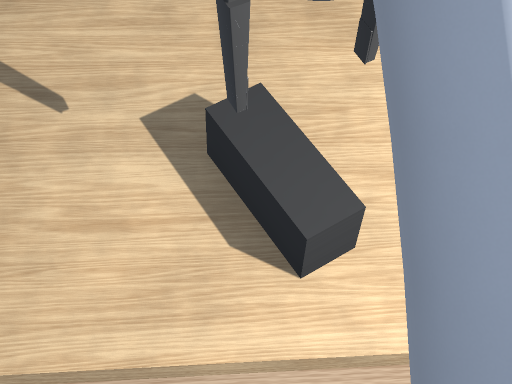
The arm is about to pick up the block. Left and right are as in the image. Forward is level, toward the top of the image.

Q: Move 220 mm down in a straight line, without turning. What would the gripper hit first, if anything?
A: The block
